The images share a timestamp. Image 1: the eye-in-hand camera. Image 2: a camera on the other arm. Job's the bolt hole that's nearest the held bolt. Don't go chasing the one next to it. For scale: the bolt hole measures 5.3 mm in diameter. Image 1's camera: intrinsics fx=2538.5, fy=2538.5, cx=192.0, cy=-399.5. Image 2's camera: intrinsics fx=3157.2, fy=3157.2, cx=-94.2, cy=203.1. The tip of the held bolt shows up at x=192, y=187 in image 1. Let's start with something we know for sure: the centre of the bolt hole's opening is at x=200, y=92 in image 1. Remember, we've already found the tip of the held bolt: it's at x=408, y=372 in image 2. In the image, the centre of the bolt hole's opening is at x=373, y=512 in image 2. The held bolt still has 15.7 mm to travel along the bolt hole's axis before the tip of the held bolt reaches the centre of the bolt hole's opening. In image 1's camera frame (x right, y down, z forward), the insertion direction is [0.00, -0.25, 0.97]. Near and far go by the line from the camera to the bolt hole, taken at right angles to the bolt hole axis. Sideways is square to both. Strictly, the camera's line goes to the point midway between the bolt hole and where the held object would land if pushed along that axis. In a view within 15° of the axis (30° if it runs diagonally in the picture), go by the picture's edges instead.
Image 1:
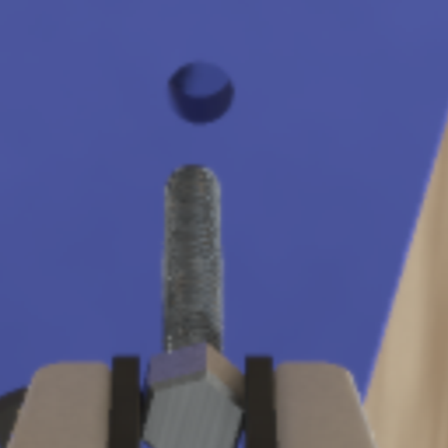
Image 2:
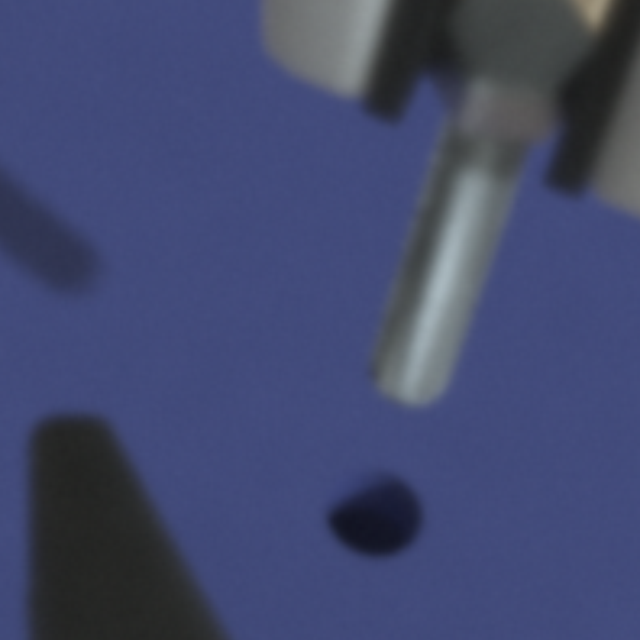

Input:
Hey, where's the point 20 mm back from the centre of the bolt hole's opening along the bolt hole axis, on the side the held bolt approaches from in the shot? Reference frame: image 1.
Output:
x=200, y=216
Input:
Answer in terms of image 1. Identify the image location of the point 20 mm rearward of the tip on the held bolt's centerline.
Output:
x=192, y=333
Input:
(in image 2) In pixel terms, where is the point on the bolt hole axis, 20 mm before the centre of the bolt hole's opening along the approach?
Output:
x=433, y=336
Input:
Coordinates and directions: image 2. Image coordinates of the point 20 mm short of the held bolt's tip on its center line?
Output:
x=477, y=161
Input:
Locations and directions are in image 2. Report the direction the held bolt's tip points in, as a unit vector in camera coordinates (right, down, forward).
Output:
[-0.02, 0.51, 0.86]
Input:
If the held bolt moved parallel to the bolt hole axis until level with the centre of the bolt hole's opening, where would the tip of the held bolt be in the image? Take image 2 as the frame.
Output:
x=364, y=507
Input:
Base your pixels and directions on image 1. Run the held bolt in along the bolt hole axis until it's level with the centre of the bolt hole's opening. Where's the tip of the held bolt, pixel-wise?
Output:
x=192, y=92
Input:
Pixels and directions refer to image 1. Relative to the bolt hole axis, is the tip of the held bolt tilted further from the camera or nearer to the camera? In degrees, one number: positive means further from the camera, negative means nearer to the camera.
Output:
0
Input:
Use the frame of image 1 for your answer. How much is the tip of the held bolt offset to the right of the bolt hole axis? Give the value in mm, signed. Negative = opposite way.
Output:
-1
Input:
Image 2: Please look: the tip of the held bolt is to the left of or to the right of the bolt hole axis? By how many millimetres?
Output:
Left, 1 mm
